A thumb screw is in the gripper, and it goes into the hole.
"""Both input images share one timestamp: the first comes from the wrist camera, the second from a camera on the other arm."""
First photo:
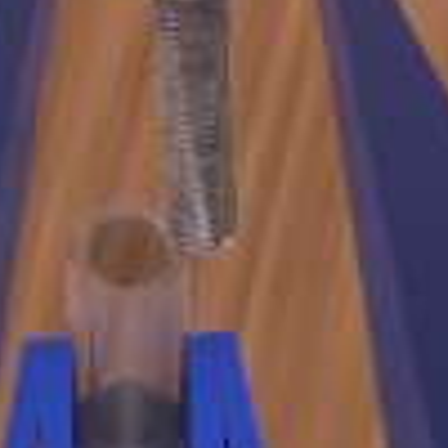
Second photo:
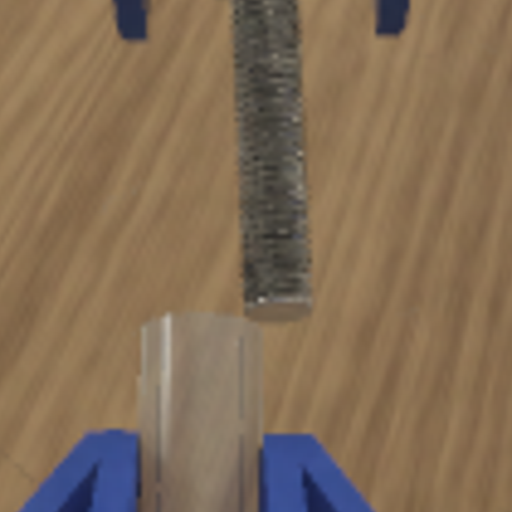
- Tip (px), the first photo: (203, 224)
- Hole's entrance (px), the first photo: (129, 248)
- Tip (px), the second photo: (278, 313)
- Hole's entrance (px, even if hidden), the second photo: (202, 332)
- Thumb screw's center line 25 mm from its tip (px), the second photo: (266, 30)
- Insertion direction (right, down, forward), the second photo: [-0.02, 0.99, -0.17]
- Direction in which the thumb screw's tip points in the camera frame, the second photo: [0.03, 0.98, -0.18]
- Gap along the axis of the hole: 1.9 mm
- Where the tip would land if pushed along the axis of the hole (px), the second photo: (278, 335)
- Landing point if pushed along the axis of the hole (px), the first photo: (203, 240)

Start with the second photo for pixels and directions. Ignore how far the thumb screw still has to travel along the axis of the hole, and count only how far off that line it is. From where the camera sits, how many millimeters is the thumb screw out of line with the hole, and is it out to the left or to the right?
6.2 mm, to the right

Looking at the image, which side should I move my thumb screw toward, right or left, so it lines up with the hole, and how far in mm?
Left, 6.2 mm

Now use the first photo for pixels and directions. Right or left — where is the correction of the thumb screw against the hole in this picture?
Left

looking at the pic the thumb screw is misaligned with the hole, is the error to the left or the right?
to the right
